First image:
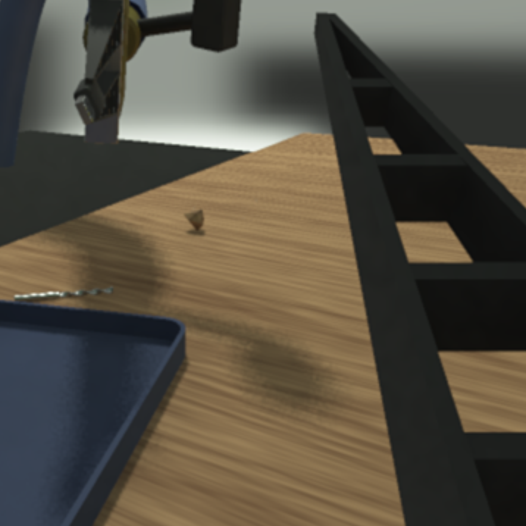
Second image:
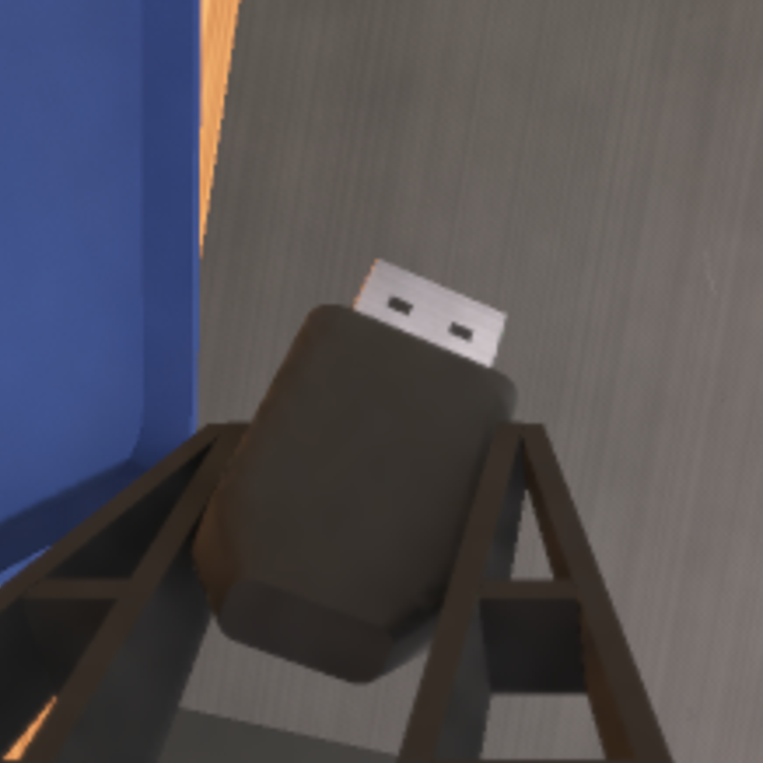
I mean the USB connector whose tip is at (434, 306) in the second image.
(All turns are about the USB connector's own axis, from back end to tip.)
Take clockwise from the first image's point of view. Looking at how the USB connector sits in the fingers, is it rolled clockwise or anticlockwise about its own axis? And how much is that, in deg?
Anticlockwise, 26.9 degrees
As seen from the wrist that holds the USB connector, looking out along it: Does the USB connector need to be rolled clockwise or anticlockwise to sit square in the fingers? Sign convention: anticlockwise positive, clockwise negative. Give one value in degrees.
+26.9
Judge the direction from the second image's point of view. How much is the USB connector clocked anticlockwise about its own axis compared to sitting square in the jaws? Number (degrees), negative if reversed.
-26.9
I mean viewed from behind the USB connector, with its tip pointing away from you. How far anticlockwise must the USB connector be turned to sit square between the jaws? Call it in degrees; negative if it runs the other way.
+26.9
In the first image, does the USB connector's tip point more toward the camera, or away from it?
Toward
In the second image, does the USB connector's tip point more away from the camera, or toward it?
Away
